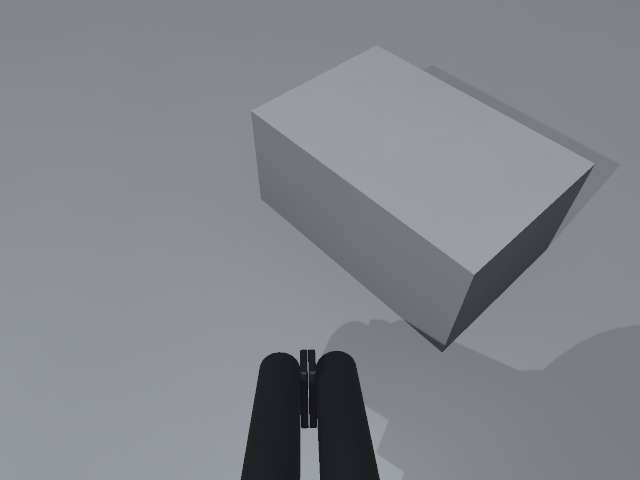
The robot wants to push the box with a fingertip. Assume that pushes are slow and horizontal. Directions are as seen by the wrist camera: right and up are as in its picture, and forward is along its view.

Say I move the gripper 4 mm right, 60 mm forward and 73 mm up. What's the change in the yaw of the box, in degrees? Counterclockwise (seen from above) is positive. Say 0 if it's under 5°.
-27
